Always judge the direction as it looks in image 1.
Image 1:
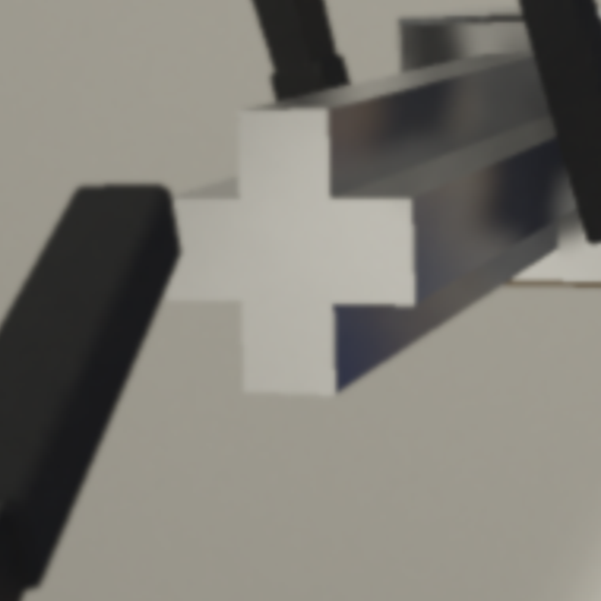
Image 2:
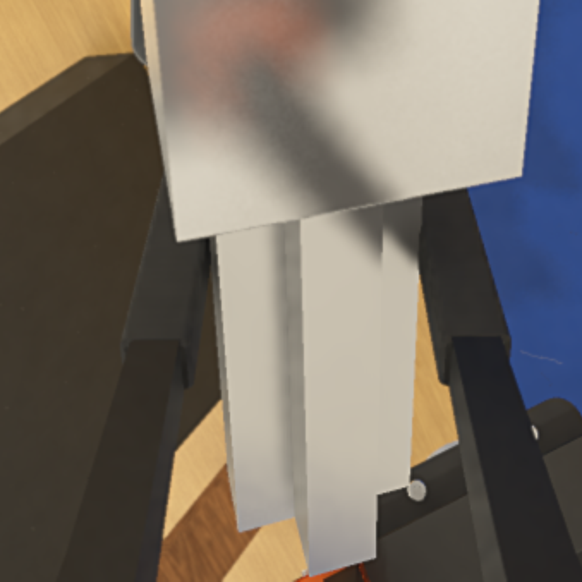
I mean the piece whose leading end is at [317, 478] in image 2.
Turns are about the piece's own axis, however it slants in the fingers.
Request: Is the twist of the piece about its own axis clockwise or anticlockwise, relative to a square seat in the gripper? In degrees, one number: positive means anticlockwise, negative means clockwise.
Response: -15
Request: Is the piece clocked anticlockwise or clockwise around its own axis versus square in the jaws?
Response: Clockwise
